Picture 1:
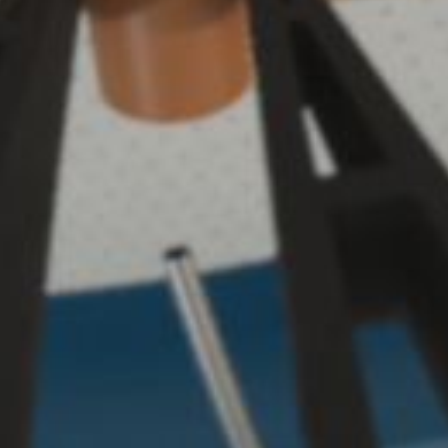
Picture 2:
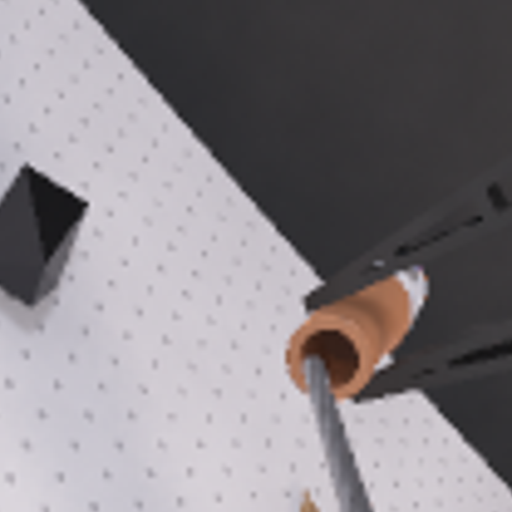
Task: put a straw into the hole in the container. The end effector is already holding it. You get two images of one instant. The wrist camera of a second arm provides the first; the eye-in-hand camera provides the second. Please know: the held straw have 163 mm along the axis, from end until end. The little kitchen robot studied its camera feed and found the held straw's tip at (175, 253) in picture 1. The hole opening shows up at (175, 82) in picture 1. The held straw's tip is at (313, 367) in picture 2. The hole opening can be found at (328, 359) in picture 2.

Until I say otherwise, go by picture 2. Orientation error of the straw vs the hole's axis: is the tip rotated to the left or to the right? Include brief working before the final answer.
Tip at (313, 367)
50 mm back along its center line: (334, 440)
If it were straight, that would be at (258, 433)
The difference has a component of 74.1 px to the right
At about 5.89 px/mm, that's 74.1 / 5.89 = 12.6 mm
Its back end leans asin(12.6 / 50) = 15° that way, so its tip points to the left
Final answer: left

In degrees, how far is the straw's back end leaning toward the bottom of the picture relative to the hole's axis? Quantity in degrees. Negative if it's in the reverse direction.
+2

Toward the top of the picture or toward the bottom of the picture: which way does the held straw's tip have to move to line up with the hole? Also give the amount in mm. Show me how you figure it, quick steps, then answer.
Tip at (313, 367), hole at (328, 359)
Gap along the axis ≈ 29.2 mm
Pushed straight in, it lands at (336, 339)
Its miss has a component of 20.0 px toward the top of the picture
Scale that way ≈ 4.26 px/mm
Offset = 20.0 / 4.26 = 4.7 mm
Final answer: down, 4.7 mm
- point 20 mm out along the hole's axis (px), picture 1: (192, 192)
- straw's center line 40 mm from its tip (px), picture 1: (239, 430)
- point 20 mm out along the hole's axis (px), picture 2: (313, 379)
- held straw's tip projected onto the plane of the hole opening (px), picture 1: (148, 99)
